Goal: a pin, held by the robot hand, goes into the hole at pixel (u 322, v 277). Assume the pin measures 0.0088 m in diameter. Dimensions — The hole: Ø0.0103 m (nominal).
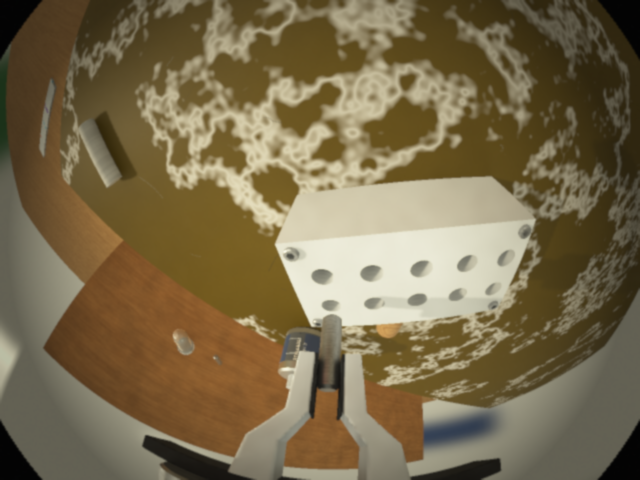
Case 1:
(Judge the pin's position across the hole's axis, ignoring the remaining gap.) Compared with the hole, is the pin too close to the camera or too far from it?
Too far

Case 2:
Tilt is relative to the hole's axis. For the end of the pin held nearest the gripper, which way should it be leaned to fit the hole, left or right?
left

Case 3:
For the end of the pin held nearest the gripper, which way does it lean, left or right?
right

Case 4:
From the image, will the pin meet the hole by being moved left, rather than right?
Yes
